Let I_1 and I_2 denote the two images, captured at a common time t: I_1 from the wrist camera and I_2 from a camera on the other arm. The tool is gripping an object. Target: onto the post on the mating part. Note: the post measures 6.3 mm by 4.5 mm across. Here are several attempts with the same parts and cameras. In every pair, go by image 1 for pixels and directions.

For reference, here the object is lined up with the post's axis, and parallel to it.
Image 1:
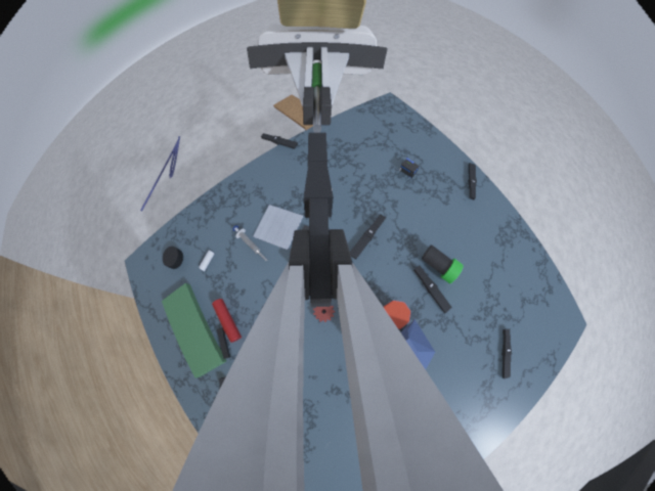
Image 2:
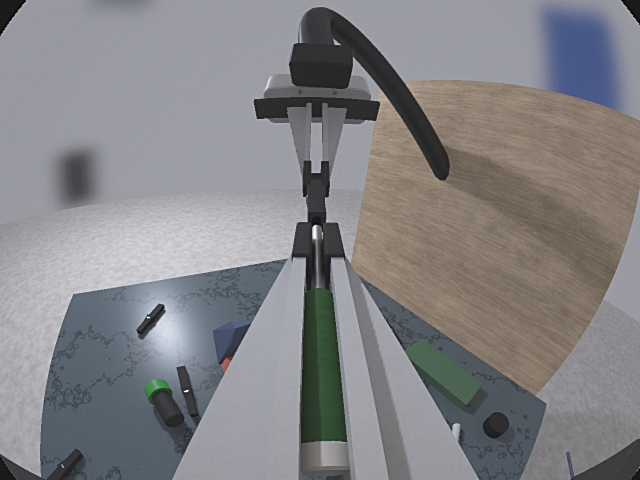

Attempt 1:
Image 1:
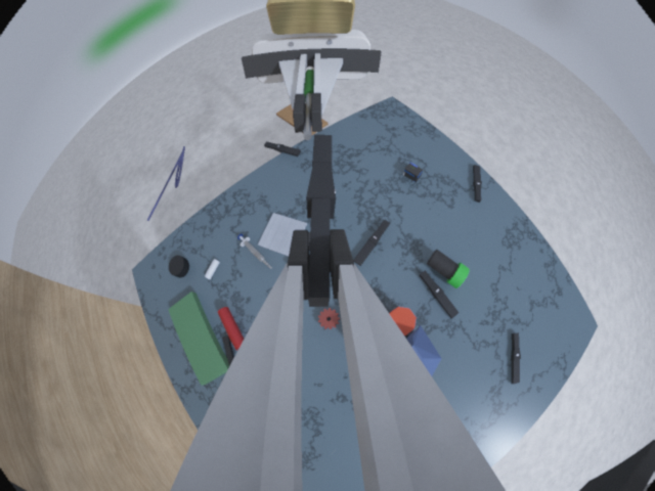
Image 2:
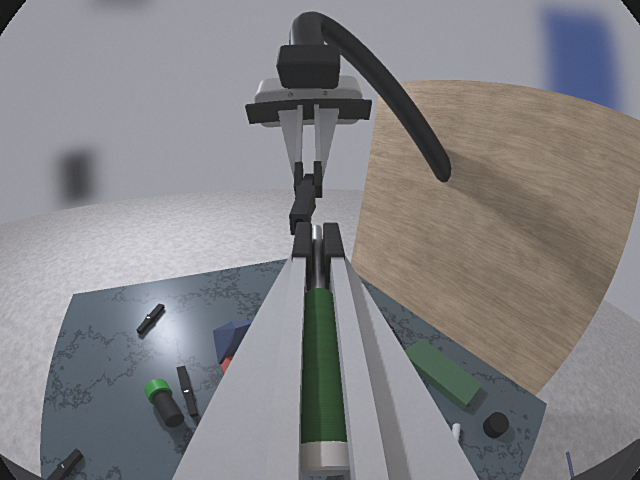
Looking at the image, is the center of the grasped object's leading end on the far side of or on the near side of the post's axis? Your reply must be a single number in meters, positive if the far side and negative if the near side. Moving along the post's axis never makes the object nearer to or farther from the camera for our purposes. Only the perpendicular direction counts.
-0.0005
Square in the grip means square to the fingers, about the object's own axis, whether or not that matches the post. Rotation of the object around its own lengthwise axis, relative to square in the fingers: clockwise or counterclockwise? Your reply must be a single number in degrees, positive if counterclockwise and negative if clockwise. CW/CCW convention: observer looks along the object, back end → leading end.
0
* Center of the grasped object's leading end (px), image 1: [322, 142]
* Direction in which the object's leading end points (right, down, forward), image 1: [0.00, -0.90, 0.43]
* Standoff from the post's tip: 0.0066 m

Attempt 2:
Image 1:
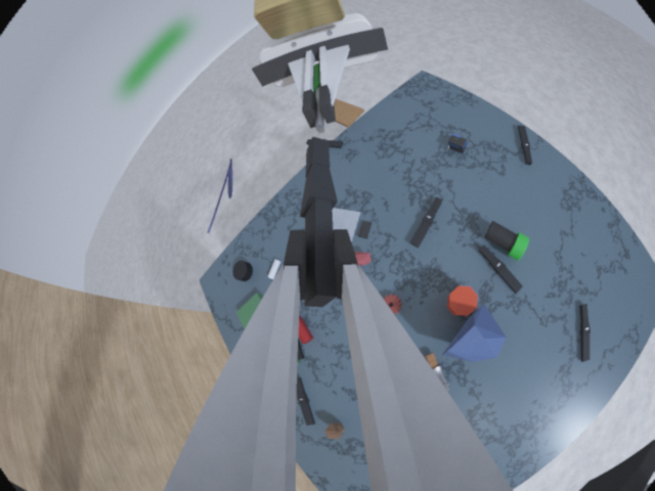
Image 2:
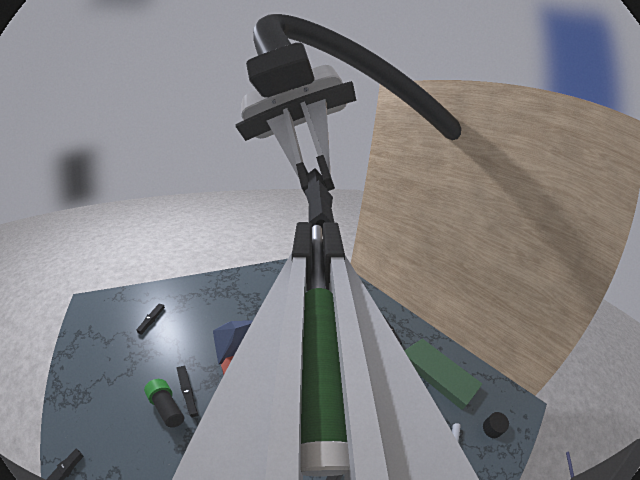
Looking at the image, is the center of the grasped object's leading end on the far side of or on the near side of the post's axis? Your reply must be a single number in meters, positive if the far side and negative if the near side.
0.0029
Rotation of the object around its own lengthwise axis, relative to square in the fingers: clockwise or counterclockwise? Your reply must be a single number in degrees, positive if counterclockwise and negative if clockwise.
-19
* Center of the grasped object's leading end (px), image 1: [317, 145]
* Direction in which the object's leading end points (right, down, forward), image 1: [-0.04, -0.89, 0.46]
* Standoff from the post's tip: 0.0116 m

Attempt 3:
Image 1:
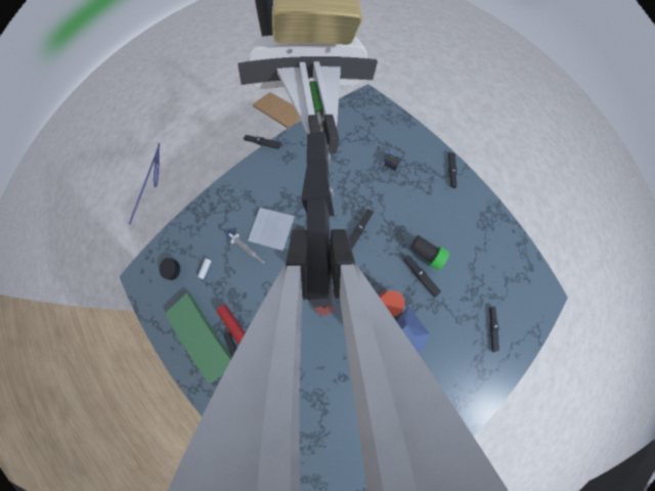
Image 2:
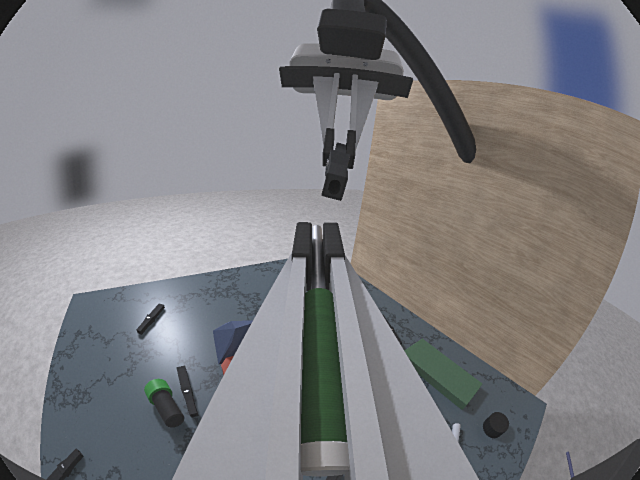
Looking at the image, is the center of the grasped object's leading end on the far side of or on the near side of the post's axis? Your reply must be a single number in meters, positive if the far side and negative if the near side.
-0.0215
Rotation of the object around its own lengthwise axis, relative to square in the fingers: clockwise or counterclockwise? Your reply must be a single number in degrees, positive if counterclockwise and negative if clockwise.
10
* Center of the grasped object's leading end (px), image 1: [317, 139]
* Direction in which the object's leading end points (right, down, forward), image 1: [-0.04, -0.92, 0.40]
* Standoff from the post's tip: 0.0014 m
